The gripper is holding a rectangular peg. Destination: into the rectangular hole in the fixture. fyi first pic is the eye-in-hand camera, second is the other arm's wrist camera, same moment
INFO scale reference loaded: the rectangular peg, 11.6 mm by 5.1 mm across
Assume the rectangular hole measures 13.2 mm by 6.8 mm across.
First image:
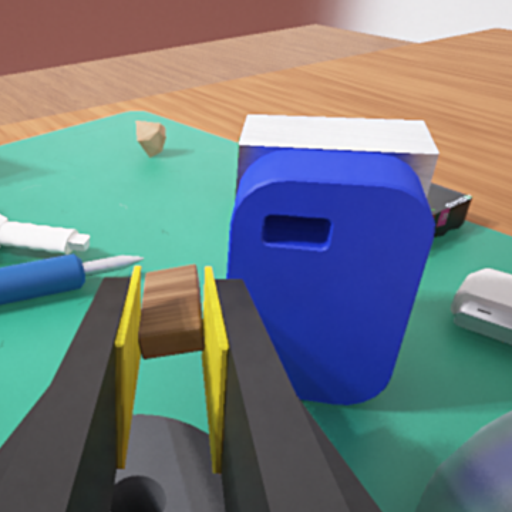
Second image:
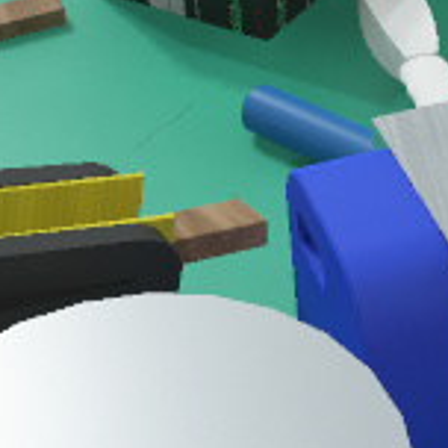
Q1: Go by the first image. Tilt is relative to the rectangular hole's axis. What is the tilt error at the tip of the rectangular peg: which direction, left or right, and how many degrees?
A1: Left, 9°
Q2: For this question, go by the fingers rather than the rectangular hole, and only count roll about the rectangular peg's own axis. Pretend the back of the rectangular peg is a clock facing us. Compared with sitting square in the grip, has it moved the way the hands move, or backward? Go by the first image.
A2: It has moved backward, 12°.
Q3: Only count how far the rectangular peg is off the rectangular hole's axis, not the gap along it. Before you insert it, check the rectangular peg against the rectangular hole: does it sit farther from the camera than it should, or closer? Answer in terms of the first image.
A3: Farther
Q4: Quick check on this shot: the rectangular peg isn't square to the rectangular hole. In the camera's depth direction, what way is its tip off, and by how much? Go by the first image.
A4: Away from the camera, 12°
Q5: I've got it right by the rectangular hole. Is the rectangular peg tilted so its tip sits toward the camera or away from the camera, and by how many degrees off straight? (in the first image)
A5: Tip away from the camera, 12°
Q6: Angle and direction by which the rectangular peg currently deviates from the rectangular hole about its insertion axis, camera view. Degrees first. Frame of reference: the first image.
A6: 12° counterclockwise
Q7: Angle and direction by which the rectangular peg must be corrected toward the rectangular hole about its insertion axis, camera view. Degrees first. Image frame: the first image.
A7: 12° clockwise
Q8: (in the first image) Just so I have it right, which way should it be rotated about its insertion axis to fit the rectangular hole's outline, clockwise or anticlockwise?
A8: Clockwise
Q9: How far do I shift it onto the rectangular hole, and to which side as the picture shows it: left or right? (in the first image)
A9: 23.5 mm to the right
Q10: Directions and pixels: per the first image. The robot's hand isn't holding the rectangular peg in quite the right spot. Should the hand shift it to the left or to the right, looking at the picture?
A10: It should shift it to the right.
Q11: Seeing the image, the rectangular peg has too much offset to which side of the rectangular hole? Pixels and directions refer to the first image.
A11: The left
